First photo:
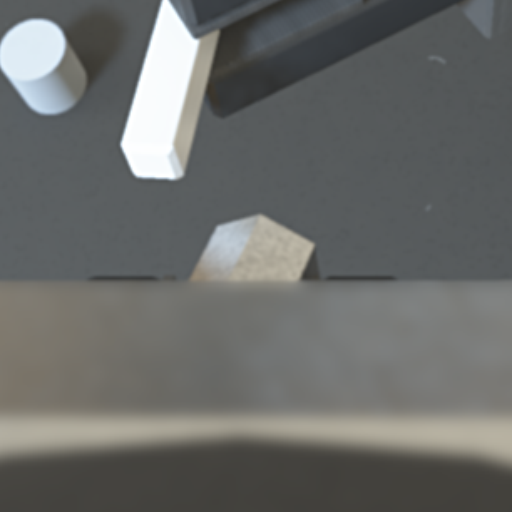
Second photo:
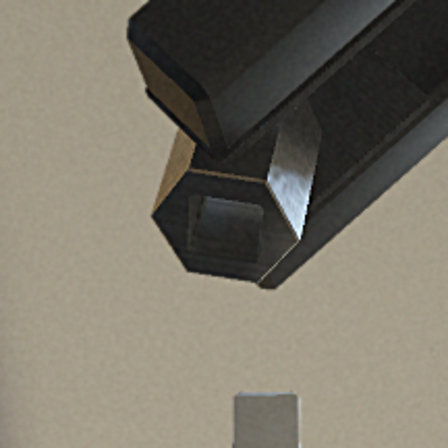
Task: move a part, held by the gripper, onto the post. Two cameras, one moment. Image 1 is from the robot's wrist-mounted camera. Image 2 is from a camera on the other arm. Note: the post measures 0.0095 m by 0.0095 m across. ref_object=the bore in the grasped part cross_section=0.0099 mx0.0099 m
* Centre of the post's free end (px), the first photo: (151, 165)
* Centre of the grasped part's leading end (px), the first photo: (270, 253)
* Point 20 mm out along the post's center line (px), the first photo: (125, 262)
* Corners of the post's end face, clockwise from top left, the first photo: (125, 151), (167, 153), (177, 179), (136, 177)
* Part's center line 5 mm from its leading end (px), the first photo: (259, 275)
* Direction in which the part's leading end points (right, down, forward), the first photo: [0.38, -0.76, 0.52]
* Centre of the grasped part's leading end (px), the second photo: (224, 229)
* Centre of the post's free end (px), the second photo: (266, 405)
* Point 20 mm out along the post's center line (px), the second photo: (265, 293)
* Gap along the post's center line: 13.1 mm
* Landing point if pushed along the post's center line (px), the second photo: (224, 310)
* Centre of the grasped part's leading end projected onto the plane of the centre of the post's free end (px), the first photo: (282, 190)
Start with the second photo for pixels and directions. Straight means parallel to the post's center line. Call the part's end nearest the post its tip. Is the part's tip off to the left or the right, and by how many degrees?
The left, 9°
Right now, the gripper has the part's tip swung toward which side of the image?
Left
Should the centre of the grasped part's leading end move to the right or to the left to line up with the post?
Right
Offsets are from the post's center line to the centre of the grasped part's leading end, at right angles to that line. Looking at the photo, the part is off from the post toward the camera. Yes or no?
Yes
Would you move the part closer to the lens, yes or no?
No
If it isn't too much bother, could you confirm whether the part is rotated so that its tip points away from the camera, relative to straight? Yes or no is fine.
No
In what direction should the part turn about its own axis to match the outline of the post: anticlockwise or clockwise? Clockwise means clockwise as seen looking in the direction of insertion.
Clockwise
